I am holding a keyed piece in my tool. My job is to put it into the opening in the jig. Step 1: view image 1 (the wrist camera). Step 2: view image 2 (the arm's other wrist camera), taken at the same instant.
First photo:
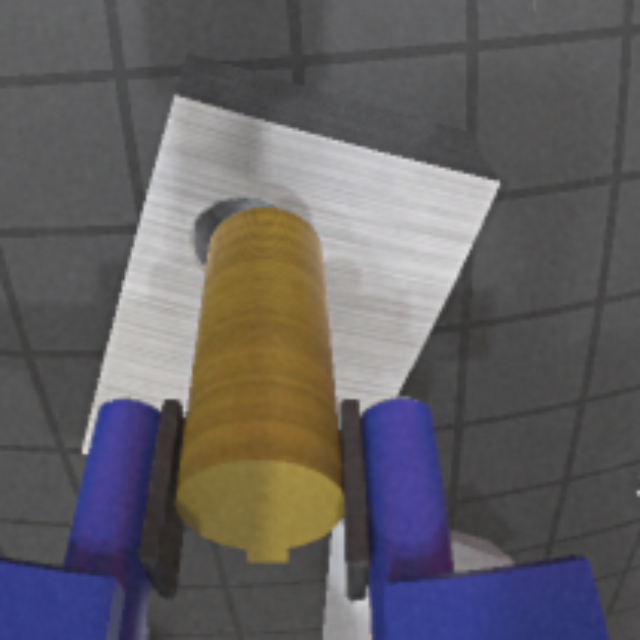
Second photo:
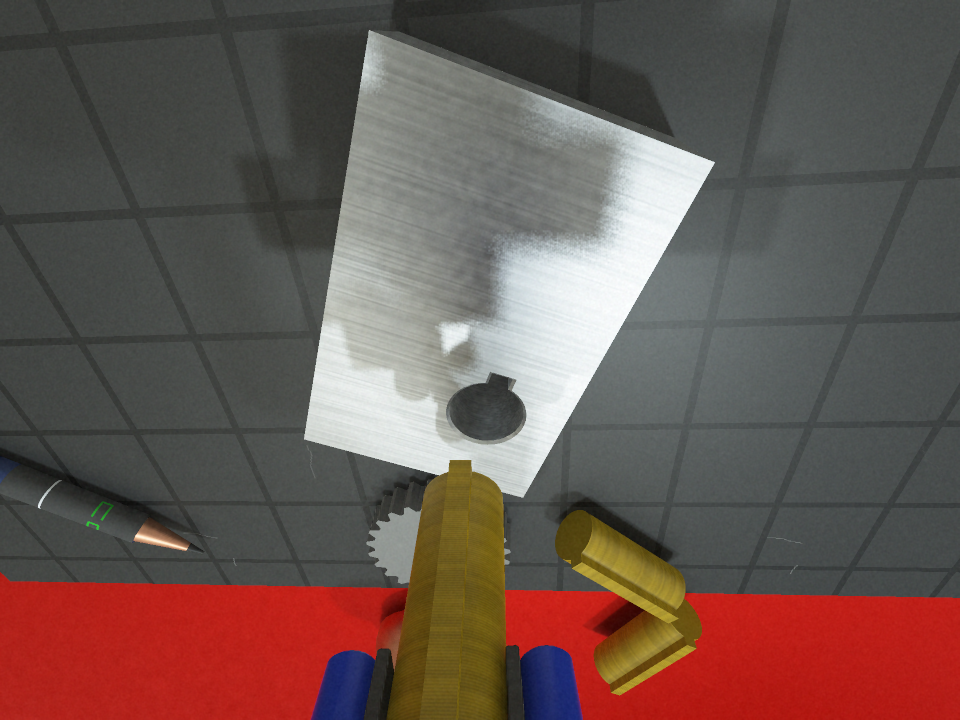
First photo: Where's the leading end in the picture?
(265, 254)

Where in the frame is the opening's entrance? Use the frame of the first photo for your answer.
(242, 243)

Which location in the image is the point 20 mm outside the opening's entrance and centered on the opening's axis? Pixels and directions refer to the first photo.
(240, 310)

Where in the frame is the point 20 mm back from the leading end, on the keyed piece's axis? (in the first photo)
(263, 342)

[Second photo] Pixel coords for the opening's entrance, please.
(486, 415)

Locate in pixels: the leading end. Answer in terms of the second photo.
(463, 499)

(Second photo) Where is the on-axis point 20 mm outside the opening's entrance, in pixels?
(481, 479)

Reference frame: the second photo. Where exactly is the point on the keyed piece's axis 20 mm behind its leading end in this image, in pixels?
(457, 583)

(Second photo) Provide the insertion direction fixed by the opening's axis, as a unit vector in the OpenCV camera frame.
[0.06, -0.56, 0.83]

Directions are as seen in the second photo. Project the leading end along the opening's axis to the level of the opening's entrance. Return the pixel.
(469, 442)

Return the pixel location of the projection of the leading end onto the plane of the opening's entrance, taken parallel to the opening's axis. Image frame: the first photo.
(264, 199)

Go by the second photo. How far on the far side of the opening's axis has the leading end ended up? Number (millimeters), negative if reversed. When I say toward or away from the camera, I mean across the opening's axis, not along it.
9.3

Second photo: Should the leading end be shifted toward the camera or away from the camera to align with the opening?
Toward

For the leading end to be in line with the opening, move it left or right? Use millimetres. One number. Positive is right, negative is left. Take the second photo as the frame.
3.4

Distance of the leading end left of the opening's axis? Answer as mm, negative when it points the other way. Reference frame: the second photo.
3.4

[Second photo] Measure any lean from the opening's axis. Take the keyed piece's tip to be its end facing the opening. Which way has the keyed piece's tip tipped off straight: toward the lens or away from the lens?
Away from the lens, by 3°.

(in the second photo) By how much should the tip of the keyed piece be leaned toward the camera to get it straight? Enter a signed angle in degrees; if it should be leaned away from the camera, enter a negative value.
3°

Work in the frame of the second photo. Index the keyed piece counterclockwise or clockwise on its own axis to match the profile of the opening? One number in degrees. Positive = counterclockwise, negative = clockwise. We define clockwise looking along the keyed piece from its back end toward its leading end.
-20

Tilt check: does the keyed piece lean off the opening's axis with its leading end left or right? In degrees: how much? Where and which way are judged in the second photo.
2° left

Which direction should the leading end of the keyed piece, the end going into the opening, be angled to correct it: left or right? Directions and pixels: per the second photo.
right

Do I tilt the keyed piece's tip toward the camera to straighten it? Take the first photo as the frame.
No.

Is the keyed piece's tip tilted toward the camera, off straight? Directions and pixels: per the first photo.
Yes.
